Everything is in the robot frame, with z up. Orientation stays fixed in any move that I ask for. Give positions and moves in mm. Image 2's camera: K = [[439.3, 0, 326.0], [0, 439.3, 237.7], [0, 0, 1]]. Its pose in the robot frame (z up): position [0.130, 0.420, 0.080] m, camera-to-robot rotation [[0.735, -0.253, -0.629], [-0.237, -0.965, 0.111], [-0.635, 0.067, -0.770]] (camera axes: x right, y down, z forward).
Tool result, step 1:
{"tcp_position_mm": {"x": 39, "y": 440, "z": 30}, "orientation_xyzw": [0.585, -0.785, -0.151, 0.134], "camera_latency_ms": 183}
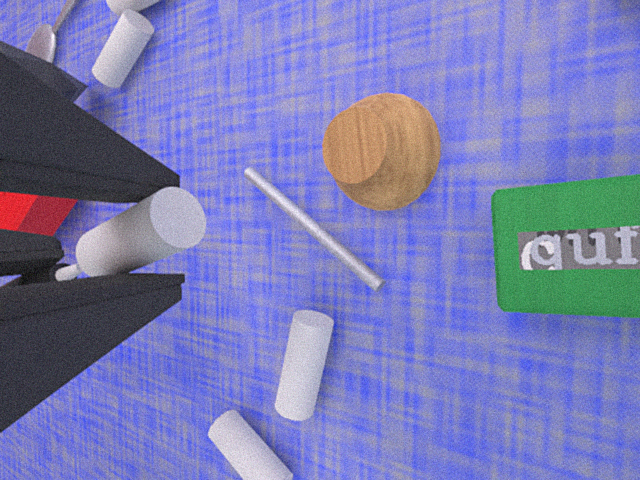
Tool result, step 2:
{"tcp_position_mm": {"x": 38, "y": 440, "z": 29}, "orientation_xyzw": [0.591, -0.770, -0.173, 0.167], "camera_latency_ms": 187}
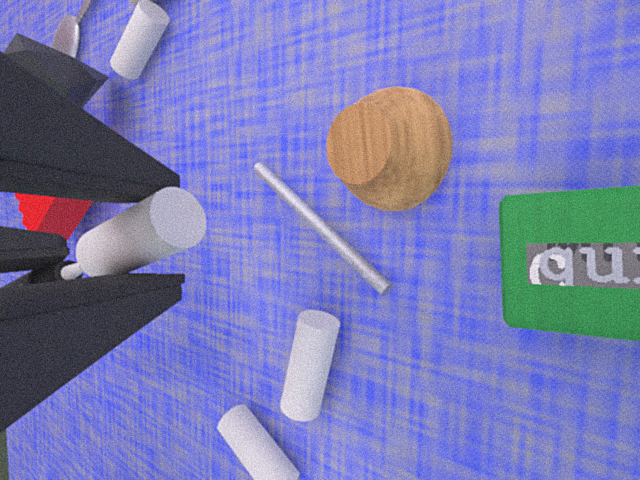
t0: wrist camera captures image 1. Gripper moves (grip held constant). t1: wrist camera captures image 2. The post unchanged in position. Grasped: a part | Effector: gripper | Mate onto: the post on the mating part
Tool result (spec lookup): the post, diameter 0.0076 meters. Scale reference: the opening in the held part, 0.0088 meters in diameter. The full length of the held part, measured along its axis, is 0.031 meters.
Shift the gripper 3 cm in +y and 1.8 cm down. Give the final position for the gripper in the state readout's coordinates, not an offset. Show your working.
Now at {"x": 38, "y": 440, "z": 29}
Move by {"x": 0, "y": 30, "z": -18}
x: 38 + 0 = 38
y: 440 + 30 = 470
z: 29 - 18 = 11
=> {"x": 38, "y": 470, "z": 11}
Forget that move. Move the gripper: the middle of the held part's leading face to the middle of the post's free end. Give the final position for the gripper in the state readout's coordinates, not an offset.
{"x": 28, "y": 440, "z": 30}
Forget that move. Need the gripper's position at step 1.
{"x": 39, "y": 440, "z": 30}
